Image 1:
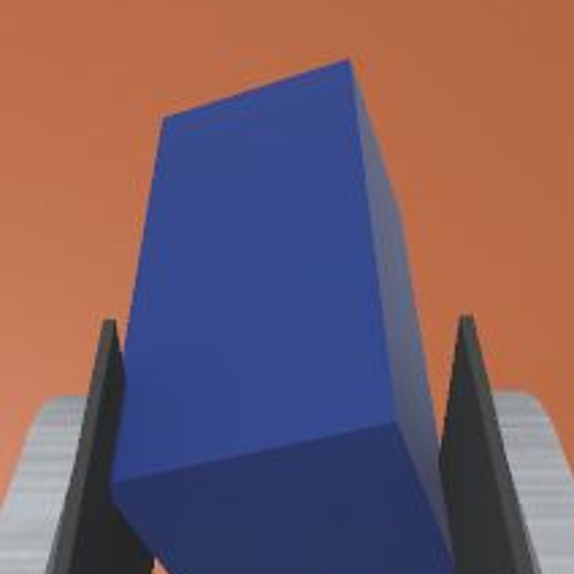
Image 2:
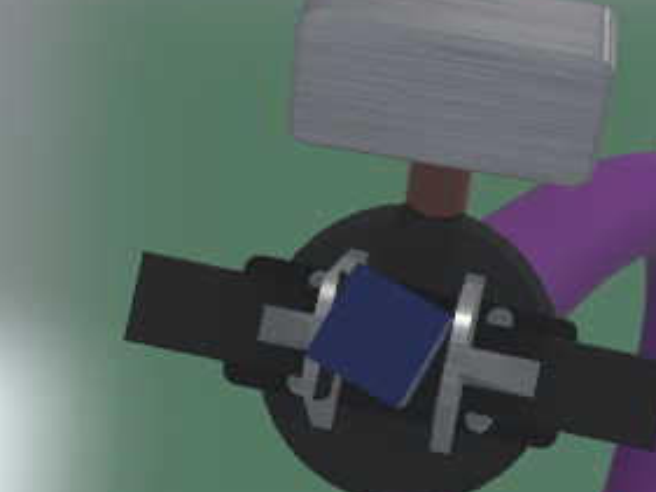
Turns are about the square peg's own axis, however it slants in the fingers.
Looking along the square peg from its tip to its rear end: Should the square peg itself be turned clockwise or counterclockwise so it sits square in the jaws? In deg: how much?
counterclockwise, 18.0°
